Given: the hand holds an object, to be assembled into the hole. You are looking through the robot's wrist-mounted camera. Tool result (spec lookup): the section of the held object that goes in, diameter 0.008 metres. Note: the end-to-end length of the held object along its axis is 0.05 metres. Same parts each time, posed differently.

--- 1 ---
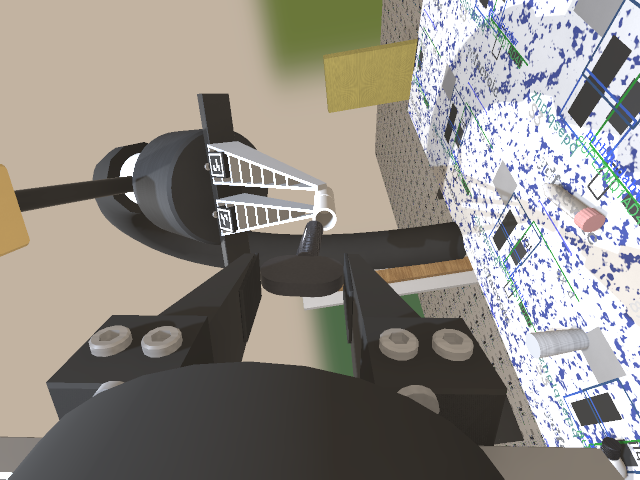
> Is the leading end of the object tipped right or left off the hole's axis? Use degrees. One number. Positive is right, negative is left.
4

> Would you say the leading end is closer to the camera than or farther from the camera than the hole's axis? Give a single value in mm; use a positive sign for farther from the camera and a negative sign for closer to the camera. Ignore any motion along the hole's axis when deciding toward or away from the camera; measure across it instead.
0.2

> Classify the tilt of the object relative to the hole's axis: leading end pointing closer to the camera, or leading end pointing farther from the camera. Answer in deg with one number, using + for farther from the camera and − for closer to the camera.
-2
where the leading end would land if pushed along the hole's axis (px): [315, 219]

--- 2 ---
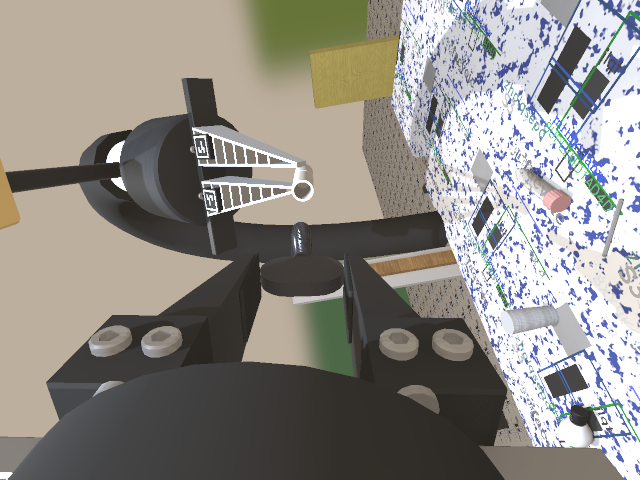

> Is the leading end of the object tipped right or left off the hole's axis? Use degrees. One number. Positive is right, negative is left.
-2

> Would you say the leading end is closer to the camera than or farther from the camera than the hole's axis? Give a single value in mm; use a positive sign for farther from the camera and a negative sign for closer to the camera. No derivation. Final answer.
9.8

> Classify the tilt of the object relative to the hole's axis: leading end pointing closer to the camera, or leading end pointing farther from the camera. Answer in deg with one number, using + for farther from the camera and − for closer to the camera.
0
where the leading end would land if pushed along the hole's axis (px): [302, 210]

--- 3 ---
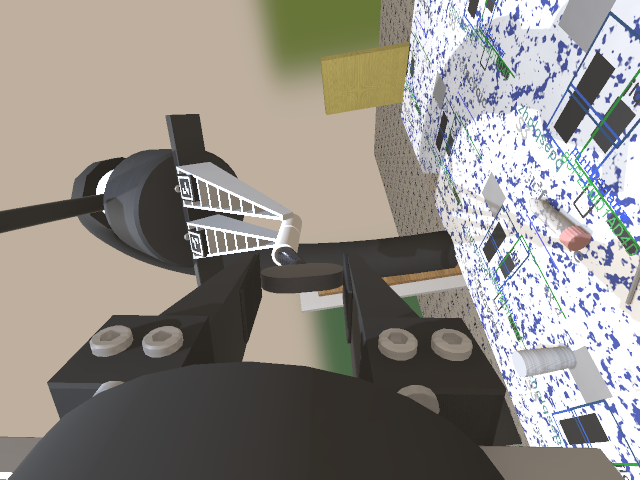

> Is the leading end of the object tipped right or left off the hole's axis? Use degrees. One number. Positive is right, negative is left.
-10

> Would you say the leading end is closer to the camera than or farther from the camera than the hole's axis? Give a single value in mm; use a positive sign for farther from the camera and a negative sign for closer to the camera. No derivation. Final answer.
-1.3

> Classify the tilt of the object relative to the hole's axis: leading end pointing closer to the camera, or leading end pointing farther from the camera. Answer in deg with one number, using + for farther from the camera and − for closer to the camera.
17
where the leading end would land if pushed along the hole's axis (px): [286, 253]

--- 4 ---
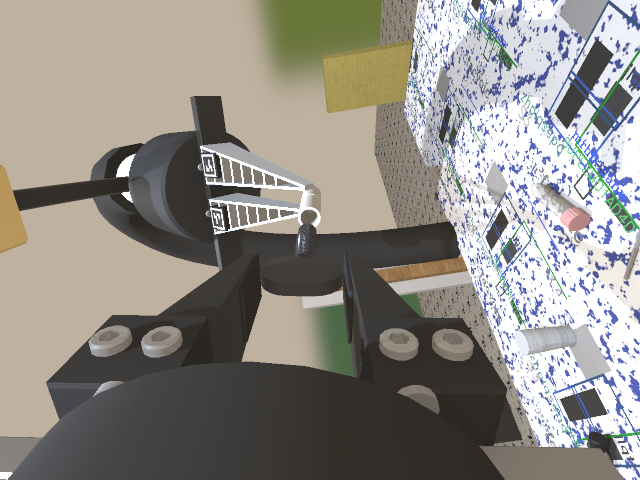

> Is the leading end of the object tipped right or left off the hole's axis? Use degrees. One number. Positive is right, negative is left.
0

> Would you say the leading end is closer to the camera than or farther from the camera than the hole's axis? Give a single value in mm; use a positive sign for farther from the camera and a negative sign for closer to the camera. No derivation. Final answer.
0.0

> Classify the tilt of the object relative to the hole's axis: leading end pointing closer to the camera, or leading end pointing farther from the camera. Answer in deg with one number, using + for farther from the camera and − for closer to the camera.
0
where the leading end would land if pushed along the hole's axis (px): [309, 217]

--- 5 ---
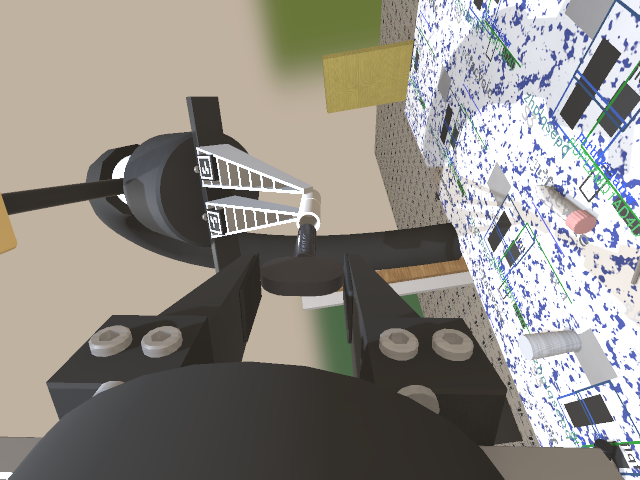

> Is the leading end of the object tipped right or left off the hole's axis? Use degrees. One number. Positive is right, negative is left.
0

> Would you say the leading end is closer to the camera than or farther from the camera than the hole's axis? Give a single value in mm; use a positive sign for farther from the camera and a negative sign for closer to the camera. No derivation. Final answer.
0.0

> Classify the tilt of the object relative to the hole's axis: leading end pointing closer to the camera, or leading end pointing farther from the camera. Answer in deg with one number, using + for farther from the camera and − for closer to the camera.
0
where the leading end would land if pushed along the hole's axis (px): [308, 223]

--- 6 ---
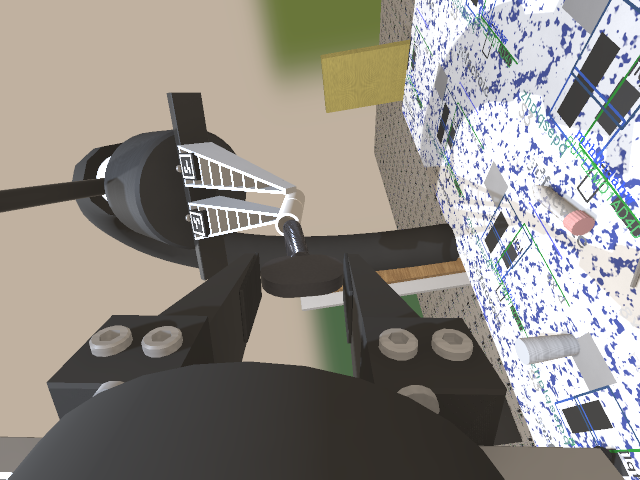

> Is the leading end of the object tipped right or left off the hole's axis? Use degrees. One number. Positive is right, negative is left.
-10
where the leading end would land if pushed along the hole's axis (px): [292, 225]

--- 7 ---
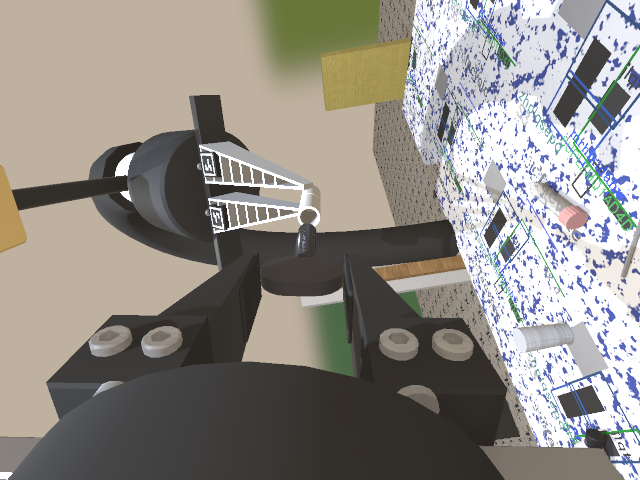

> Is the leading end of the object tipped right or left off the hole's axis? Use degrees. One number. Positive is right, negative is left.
0

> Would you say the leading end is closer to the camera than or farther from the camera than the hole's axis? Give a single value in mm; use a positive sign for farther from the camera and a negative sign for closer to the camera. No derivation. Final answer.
0.0

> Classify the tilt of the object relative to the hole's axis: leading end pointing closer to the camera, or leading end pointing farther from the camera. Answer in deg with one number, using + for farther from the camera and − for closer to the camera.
0
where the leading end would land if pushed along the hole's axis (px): [309, 217]

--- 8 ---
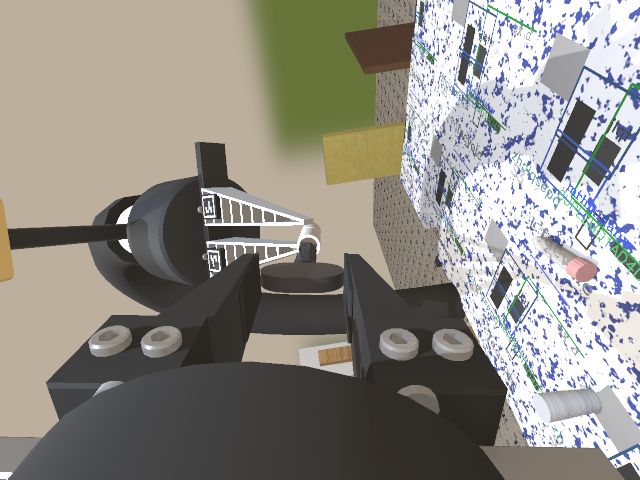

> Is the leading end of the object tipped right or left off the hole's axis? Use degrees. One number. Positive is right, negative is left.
0

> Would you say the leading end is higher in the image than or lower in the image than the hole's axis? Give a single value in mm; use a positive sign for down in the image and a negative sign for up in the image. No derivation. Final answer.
0.0

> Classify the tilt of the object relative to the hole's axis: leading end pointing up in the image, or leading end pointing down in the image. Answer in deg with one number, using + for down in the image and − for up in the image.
0
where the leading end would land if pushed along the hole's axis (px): [308, 246]
